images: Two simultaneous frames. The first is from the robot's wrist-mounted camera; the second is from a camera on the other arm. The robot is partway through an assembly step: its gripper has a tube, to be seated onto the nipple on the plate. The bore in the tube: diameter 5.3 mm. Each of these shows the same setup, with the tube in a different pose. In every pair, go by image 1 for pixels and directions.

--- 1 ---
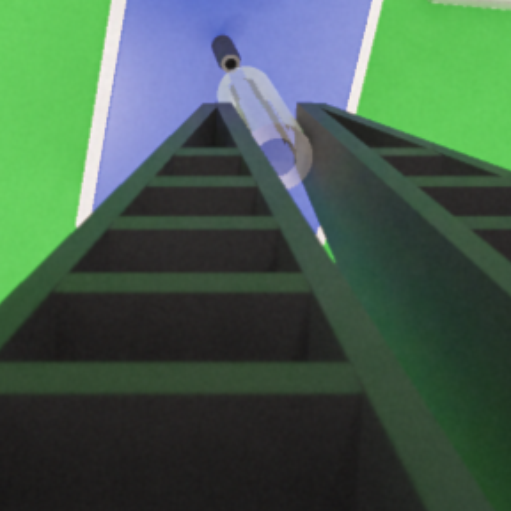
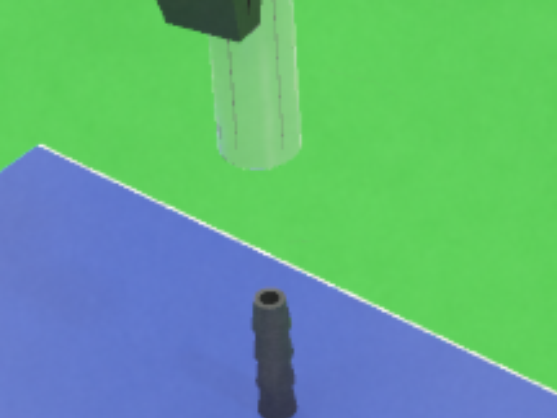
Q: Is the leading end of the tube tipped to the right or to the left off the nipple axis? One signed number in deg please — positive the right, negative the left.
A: 0
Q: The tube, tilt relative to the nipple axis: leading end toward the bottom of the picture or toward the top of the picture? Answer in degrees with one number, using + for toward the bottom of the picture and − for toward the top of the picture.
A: 0
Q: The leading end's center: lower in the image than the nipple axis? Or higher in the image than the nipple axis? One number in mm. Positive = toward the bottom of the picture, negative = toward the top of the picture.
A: 0
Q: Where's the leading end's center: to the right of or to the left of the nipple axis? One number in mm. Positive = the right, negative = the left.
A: 0
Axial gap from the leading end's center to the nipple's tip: 22 mm

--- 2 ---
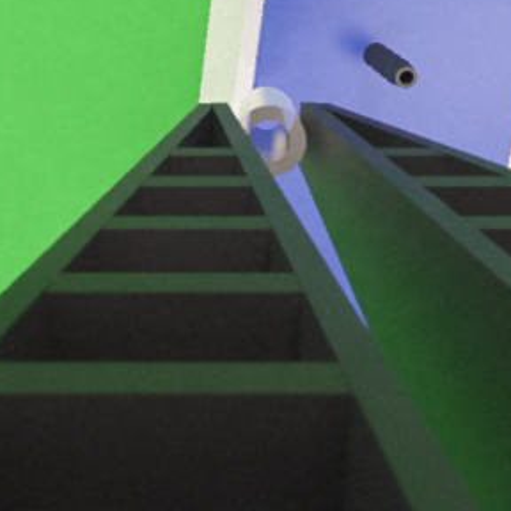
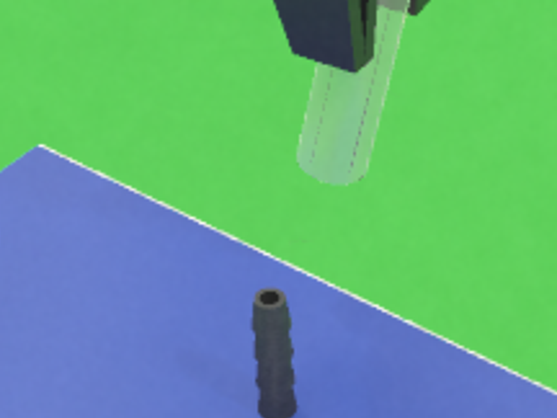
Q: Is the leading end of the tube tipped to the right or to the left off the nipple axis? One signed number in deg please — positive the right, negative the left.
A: 8
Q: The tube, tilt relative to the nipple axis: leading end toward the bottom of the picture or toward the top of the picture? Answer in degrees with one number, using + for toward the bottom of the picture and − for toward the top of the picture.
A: 10
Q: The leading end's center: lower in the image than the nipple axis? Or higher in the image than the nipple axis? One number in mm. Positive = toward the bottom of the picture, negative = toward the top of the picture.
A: 6
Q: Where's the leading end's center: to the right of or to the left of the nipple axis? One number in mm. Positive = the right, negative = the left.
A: -24
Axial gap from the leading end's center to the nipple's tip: 2 mm

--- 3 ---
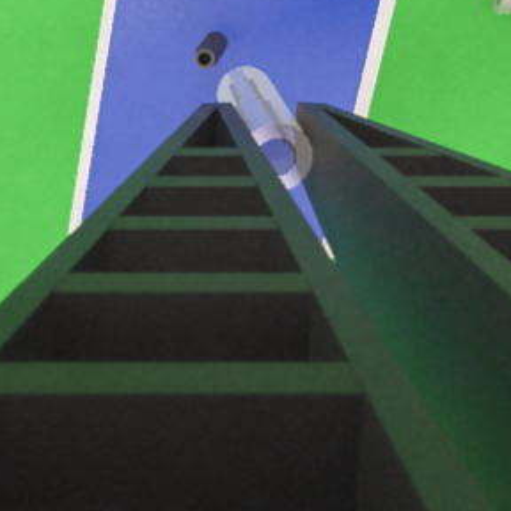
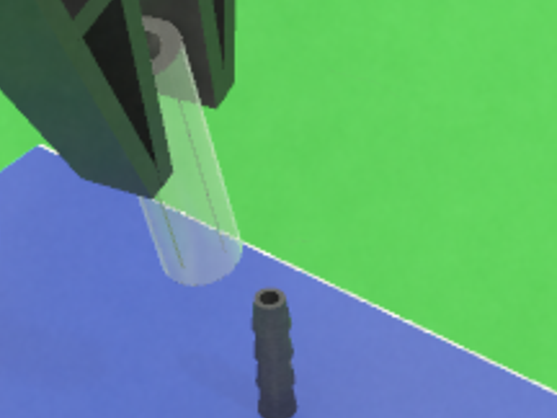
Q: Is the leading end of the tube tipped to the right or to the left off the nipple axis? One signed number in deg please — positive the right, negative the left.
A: -12
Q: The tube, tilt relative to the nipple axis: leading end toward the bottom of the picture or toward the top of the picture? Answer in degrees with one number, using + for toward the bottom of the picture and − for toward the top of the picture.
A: -2
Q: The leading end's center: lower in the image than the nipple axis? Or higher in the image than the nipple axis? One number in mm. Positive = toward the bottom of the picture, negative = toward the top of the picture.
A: 3
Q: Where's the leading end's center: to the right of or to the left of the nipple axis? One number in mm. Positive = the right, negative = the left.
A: 8
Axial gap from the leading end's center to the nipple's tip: 12 mm

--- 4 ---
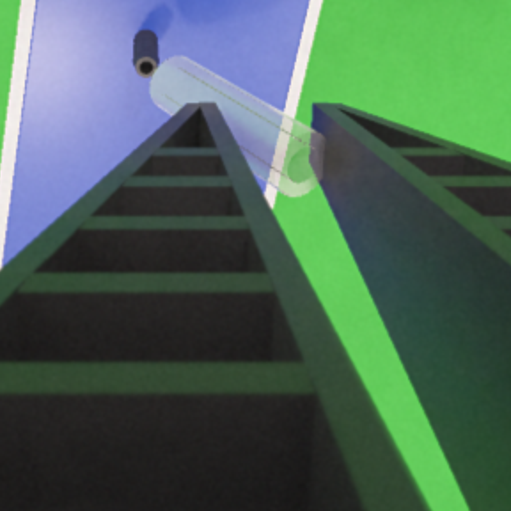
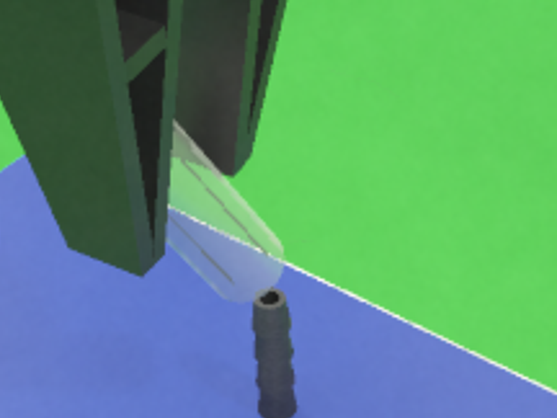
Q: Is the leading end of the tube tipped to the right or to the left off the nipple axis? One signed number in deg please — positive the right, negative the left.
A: -29
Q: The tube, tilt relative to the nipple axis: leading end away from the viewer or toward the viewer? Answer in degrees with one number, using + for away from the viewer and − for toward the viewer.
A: -7
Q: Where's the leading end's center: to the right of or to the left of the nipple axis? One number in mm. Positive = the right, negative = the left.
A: 4
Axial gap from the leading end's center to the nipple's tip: 8 mm
